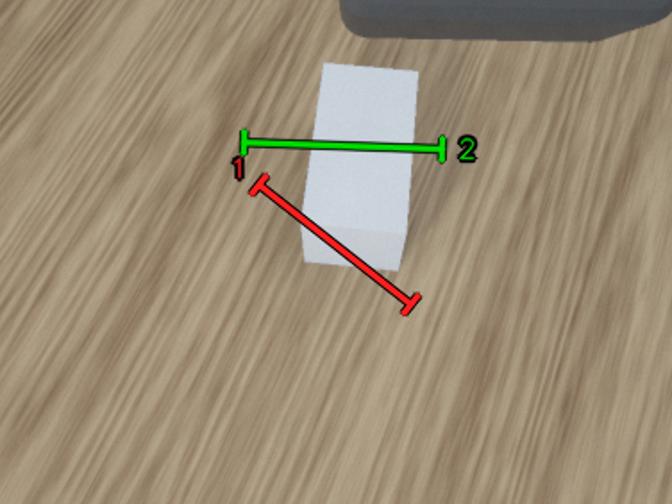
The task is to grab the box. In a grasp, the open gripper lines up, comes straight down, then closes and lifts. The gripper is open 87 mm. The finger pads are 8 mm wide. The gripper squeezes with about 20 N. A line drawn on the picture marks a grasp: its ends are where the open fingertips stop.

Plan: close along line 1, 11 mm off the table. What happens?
It slips out as the fingers close.
